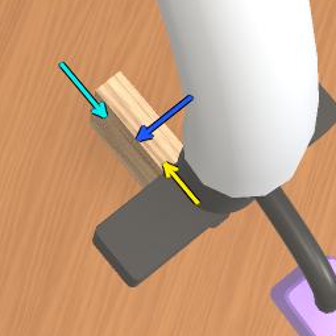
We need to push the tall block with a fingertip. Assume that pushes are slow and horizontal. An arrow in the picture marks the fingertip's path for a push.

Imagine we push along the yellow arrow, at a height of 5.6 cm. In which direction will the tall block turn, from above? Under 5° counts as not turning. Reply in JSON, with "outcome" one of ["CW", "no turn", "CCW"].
{"outcome": "no turn"}
